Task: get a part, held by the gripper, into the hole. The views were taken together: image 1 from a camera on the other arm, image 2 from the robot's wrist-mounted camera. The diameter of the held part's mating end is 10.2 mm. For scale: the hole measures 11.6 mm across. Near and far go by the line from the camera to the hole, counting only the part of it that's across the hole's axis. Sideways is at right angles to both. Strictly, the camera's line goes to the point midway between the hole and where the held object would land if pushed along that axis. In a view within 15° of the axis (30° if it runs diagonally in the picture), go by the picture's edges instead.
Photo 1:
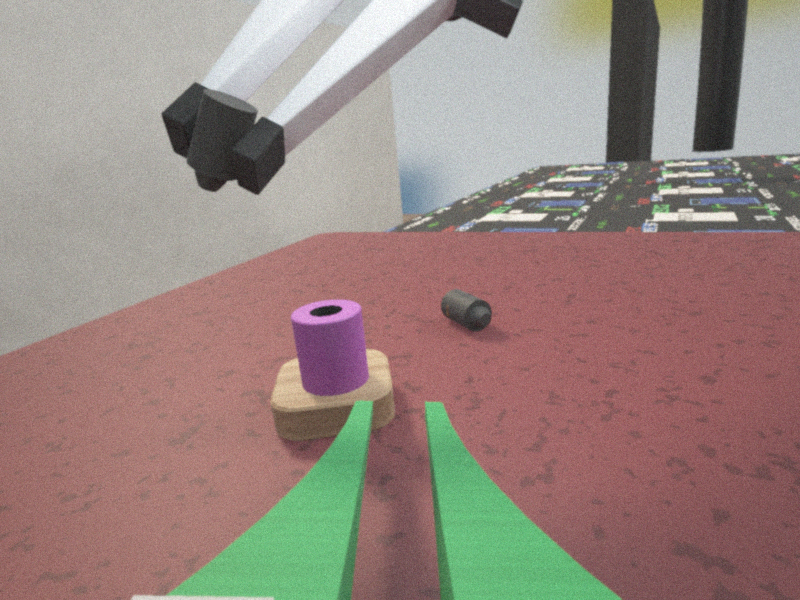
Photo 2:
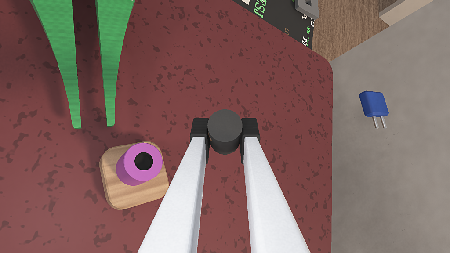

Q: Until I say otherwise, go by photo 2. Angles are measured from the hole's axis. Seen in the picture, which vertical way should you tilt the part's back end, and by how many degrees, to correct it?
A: Down, 17°

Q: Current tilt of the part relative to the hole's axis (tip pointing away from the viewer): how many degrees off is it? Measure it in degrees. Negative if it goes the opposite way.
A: 25

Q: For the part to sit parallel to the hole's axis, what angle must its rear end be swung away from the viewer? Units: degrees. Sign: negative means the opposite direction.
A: 25

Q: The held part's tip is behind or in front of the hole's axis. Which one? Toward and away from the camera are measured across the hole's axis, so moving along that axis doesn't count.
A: Behind

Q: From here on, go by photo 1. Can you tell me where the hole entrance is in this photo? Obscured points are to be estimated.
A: [326, 310]

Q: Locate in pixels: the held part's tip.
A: [208, 187]

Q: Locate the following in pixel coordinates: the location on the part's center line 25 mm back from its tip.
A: [228, 112]

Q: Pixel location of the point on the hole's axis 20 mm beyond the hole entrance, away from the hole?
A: [318, 254]

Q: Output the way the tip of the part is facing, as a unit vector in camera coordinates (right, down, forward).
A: [-0.40, 0.82, 0.41]

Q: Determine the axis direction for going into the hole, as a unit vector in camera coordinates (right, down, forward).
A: [0.09, 0.94, 0.32]

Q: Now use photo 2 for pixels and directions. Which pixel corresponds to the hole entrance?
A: [143, 161]

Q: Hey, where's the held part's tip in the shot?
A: [224, 143]

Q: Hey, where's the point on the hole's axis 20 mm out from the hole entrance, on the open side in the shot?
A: [153, 154]

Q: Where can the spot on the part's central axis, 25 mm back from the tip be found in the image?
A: [224, 128]

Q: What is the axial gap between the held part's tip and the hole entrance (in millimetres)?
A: 45 mm

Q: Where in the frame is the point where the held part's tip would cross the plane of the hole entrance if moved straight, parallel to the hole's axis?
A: [192, 159]

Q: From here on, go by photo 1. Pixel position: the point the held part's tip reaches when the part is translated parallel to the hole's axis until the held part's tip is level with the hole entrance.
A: [234, 316]
